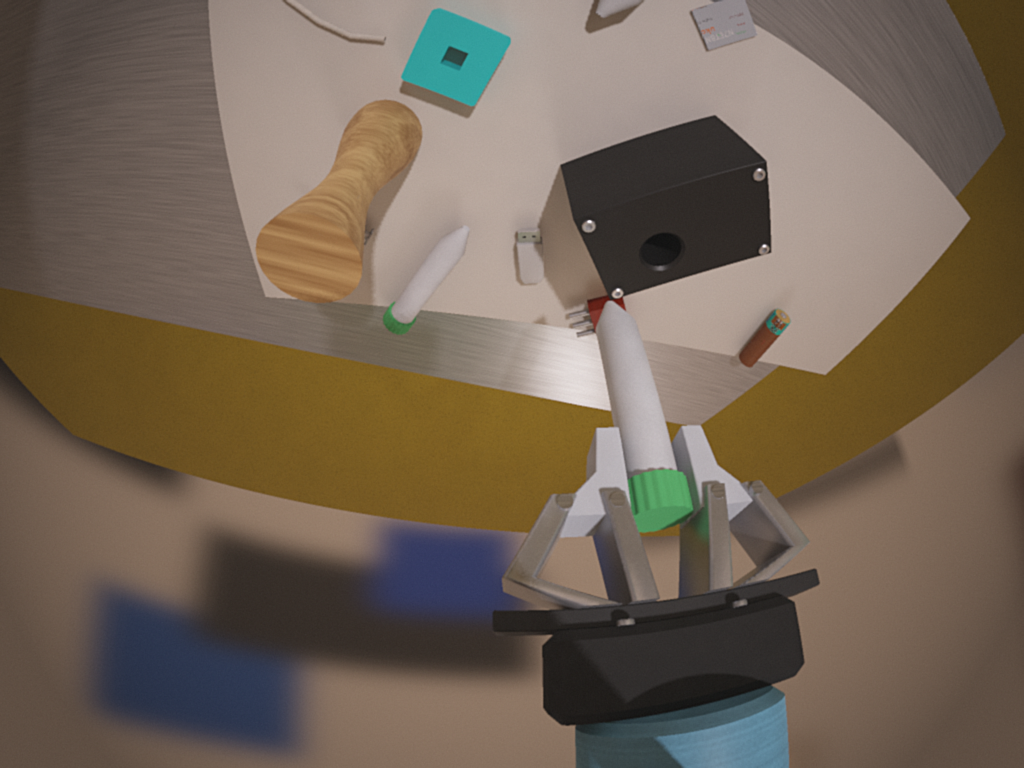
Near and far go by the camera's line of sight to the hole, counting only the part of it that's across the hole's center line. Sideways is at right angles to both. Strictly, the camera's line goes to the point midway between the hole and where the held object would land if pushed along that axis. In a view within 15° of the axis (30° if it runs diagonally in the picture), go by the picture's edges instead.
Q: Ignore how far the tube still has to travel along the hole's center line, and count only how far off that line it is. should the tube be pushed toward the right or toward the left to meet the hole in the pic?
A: toward the right
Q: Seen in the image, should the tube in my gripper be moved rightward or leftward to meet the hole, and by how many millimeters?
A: Rightward, 33.1 mm
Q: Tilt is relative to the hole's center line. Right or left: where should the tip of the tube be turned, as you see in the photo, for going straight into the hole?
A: right
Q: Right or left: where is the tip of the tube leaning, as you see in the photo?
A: left
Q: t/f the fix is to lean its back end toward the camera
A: false
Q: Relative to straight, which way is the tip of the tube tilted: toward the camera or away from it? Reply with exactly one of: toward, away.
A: away
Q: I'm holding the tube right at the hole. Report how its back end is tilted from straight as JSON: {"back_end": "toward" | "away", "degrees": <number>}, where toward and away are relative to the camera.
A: {"back_end": "toward", "degrees": 5}
